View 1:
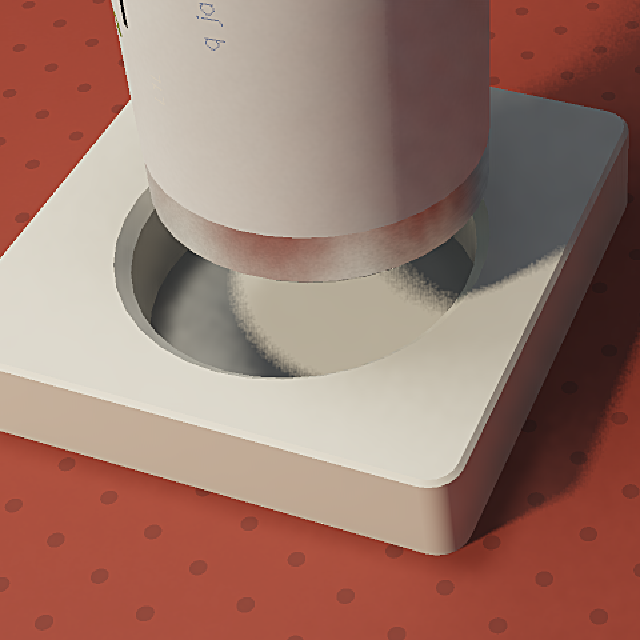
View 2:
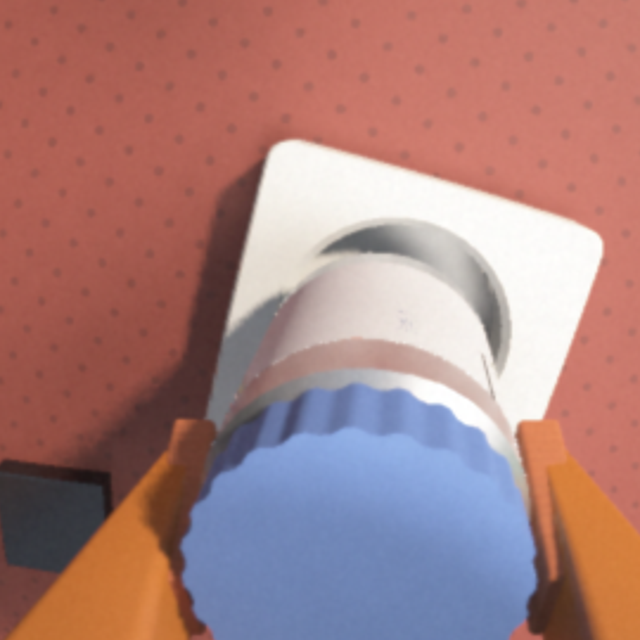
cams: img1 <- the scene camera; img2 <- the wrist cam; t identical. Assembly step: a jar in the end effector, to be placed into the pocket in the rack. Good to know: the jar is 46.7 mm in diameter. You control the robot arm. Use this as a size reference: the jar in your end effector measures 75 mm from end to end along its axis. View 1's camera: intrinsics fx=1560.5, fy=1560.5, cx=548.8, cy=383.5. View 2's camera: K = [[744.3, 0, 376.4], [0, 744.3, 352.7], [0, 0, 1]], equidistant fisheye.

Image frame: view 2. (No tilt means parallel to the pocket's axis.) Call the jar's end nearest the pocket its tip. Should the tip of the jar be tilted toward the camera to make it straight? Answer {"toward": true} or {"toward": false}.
{"toward": false}

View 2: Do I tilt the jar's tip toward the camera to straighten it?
No.

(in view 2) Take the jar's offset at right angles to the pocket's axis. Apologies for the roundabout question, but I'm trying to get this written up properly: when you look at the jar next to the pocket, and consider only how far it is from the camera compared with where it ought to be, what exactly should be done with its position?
Move it closer to the camera

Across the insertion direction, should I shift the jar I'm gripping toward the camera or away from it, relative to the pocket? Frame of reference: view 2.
I should shift it toward the camera.

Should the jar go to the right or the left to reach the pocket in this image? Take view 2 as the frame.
The right

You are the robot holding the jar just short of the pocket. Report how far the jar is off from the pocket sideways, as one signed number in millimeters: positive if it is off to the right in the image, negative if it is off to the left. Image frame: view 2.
-4.0 mm

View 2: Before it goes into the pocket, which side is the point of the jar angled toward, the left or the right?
It's angled toward the right.

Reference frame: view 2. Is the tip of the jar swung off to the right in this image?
Yes.

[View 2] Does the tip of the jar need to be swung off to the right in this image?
No.
